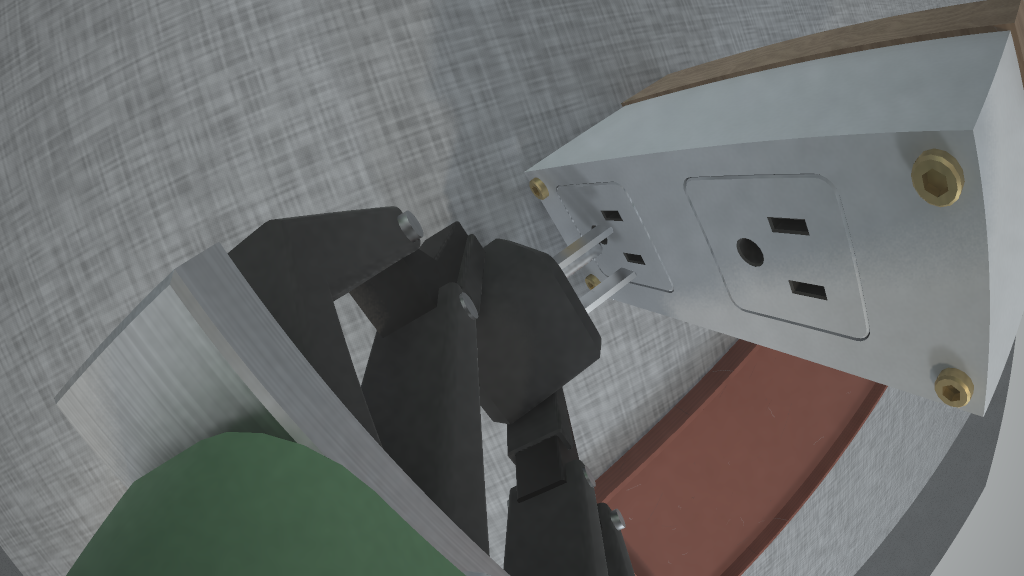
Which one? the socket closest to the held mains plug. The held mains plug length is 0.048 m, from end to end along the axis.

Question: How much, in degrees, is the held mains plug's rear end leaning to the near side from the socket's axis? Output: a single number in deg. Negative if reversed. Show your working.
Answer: Leading end at [608, 247]
30 mm back along its center line: [511, 317]
If it were straight, that would be at [516, 320]
The difference has a component of 1.9 px to the far side
At about 0.79 px/mm, that's 1.9 / 0.79 = 2.4 mm
Its rear end leans asin(2.4 / 30) = 5° that way, so its leading end points to the near side
So: -5
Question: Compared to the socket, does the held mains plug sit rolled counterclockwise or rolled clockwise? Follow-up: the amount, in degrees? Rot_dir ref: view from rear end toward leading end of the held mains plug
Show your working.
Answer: Across its leading end, its midline runs from [595, 223] to [621, 270]
Matched to the socket, that would run from [595, 223] to [620, 270]
So it's rolled about 1° counterclockwise
So: 1 degree counterclockwise
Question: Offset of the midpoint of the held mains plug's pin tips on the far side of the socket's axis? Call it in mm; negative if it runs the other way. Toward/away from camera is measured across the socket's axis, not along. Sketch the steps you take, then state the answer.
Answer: Leading end at [608, 247], socket at [611, 236]
Gap along the axis ≈ 2.8 mm
Pushed straight in, it lands at [616, 240]
Its miss has a component of 1.0 px to the near side
Scale that way ≈ 1.69 px/mm
Offset = 1.0 / 1.69 = 0.6 mm
So: -0.6
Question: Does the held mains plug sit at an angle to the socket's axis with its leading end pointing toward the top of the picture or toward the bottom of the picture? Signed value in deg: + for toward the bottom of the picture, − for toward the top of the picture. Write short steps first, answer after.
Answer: Leading end at [608, 247]
30 mm back along its center line: [511, 317]
If it were straight, that would be at [516, 320]
The difference has a component of 4.9 px toward the top of the picture
At about 4.24 px/mm, that's 4.9 / 4.24 = 1.2 mm
Its rear end leans asin(1.2 / 30) = 2° that way, so its leading end points toward the bottom of the picture
So: 2
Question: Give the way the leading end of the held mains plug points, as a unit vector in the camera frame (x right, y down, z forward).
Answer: [0.81, -0.57, 0.14]
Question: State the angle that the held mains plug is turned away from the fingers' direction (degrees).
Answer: 71
